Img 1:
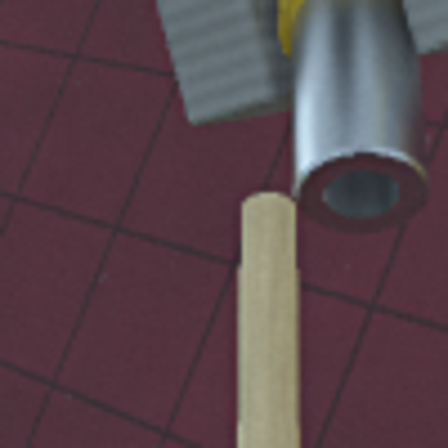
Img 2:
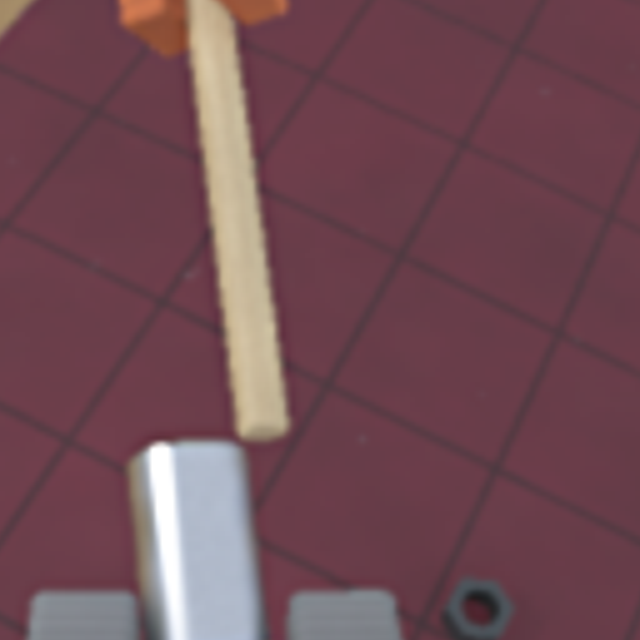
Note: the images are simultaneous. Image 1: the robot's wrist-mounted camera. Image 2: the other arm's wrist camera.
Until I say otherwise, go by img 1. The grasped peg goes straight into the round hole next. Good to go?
No. Move the grasped peg 9.1 mm to the right. Then push it straight in.
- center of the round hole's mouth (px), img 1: (362, 194)
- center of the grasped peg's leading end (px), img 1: (268, 208)
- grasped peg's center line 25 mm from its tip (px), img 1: (268, 433)
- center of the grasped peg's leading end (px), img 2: (263, 433)
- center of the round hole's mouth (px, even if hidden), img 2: (187, 457)
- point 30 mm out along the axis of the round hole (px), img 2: (161, 212)
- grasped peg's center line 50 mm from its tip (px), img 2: (212, 41)
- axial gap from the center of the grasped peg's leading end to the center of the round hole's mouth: 0.8 mm
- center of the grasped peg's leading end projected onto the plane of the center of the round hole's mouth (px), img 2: (264, 440)
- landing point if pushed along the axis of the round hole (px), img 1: (268, 201)

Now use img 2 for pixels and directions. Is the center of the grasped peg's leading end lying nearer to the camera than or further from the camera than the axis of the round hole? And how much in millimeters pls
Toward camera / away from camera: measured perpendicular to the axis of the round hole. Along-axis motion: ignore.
nearer, 3.2 mm
